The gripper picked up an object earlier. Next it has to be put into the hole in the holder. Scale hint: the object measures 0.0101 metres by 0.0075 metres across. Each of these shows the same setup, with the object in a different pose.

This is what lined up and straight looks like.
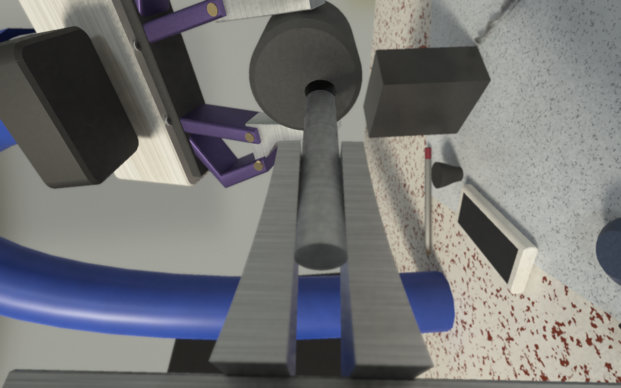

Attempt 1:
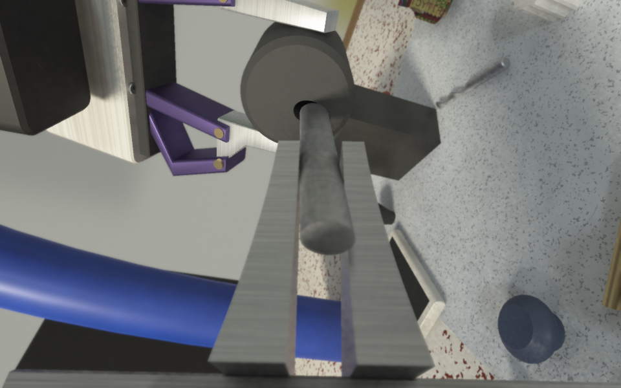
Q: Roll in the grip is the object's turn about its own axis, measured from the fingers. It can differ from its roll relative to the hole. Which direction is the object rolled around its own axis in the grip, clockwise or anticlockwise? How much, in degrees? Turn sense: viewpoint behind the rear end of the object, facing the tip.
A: clockwise, 10 degrees

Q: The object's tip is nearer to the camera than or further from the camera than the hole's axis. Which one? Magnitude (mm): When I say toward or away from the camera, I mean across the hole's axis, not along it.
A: nearer, 1 mm
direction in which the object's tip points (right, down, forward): [-0.03, -0.51, 0.86]

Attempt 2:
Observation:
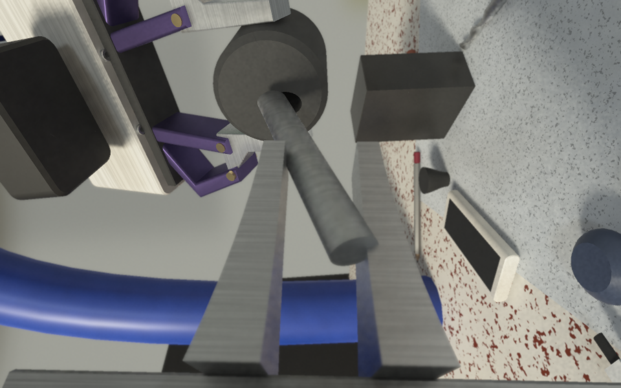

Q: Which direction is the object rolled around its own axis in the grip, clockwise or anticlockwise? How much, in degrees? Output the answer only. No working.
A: 0 degrees

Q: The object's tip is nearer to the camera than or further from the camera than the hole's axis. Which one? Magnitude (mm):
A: nearer, 2 mm
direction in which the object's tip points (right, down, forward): [-0.30, -0.59, 0.75]

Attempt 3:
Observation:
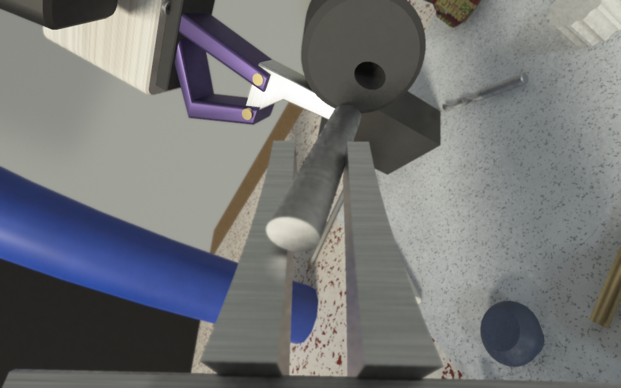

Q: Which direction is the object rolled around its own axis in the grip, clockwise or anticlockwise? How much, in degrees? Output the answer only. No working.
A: clockwise, 5 degrees

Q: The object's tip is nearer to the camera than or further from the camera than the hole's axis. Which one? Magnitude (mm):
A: further, 10 mm
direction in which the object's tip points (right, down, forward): [0.22, -0.49, 0.84]
